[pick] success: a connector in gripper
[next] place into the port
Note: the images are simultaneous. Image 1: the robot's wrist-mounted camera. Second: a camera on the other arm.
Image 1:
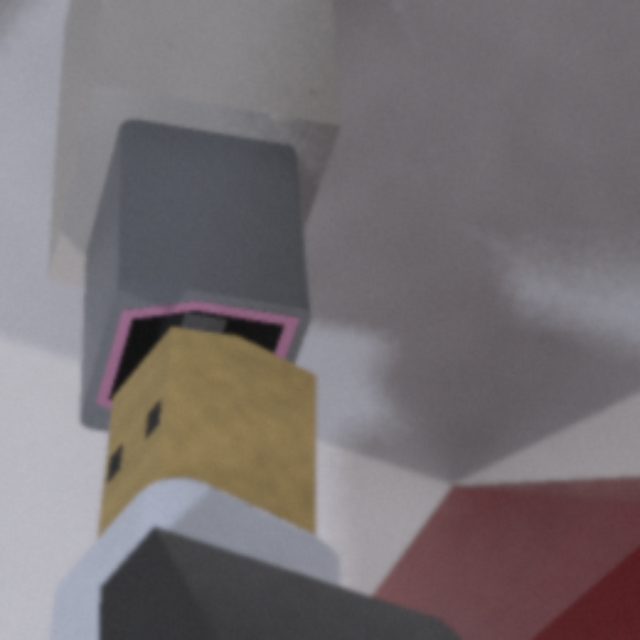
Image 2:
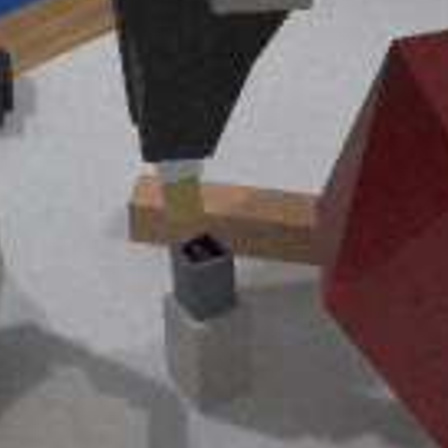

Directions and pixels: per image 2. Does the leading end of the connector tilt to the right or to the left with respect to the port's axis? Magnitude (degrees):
3° right
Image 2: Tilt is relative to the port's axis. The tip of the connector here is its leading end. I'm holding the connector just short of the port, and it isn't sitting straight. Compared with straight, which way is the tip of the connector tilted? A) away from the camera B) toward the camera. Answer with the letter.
A
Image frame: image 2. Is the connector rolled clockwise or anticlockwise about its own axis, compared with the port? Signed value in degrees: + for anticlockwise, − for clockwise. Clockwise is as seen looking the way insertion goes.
-18
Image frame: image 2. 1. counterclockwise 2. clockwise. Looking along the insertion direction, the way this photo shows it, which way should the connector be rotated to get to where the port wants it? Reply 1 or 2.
1
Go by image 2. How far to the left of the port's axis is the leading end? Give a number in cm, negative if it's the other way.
0.3
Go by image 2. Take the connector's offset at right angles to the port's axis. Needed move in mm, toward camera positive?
4 mm
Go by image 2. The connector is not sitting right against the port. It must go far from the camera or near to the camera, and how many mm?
Near to the camera, by 4 mm.
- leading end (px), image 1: (206, 390)
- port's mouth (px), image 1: (191, 370)
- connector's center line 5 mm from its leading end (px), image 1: (202, 462)
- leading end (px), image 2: (184, 211)
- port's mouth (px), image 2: (201, 250)
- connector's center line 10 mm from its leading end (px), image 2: (178, 172)
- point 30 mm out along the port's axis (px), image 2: (192, 129)
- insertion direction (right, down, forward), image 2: [0.02, 0.67, 0.74]
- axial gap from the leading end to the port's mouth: 0.7 cm
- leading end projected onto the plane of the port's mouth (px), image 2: (186, 238)
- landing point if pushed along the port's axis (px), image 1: (204, 294)
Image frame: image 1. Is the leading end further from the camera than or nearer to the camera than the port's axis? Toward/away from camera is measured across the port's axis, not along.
nearer
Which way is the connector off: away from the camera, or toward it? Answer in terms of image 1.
toward
